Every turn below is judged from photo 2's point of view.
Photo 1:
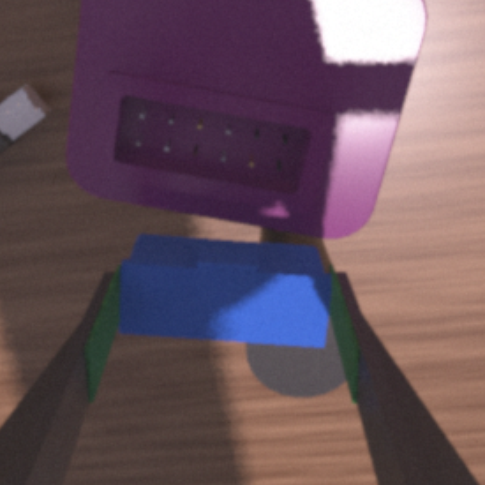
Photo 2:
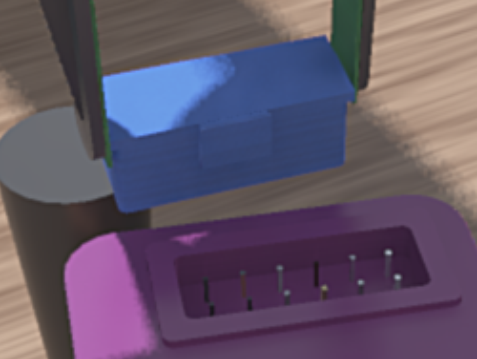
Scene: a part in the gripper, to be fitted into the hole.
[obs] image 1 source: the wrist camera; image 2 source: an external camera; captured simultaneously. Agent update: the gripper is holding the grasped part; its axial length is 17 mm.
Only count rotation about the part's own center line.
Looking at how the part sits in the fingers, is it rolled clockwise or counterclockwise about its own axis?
clockwise
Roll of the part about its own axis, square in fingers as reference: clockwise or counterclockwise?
clockwise
